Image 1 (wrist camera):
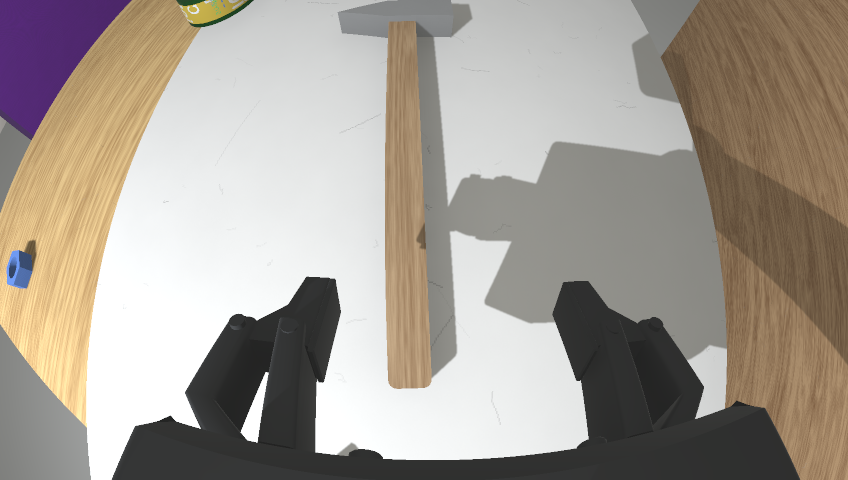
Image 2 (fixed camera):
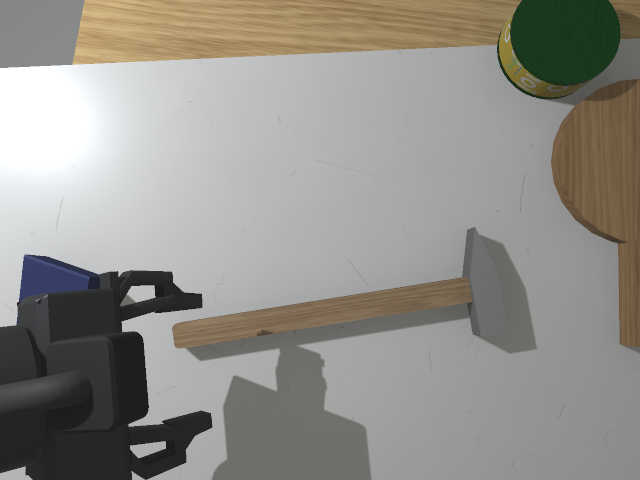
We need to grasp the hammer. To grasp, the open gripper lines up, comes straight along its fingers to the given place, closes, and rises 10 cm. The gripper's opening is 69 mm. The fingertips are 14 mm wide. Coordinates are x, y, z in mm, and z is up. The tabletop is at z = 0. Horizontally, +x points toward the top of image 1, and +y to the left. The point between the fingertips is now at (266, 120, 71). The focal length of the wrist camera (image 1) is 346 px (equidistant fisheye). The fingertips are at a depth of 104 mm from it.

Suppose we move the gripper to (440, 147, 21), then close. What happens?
It slips out as the fingers close.

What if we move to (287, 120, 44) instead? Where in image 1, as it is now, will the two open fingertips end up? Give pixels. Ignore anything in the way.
(356, 252) and (527, 256)

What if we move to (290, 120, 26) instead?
(363, 256) and (515, 259)

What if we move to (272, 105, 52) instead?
(390, 286) and (571, 287)

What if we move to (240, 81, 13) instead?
(449, 369) and (585, 362)

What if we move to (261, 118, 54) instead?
(353, 317) and (545, 318)

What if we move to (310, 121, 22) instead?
(363, 218) and (506, 222)

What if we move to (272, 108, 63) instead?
(379, 280) and (577, 282)
